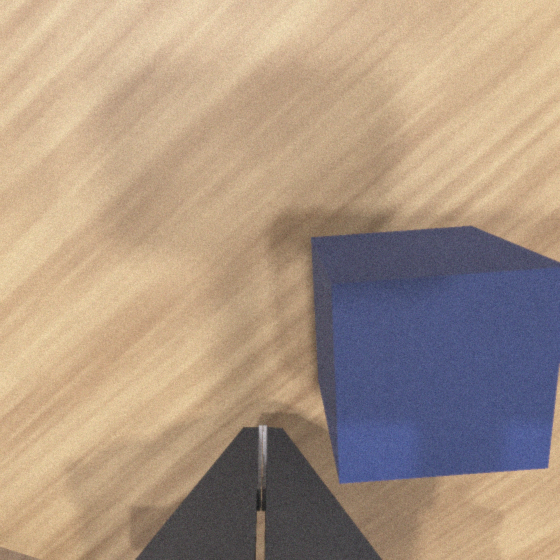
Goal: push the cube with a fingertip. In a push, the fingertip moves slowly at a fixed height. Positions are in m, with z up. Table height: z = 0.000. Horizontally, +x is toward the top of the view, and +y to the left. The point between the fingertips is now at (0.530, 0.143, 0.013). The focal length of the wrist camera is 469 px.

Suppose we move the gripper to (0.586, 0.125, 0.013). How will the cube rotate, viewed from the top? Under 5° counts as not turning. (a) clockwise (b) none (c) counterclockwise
a

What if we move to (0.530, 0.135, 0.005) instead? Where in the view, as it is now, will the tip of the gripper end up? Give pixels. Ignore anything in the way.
(290, 419)

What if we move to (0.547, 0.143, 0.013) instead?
(262, 376)

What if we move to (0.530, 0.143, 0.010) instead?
(262, 429)
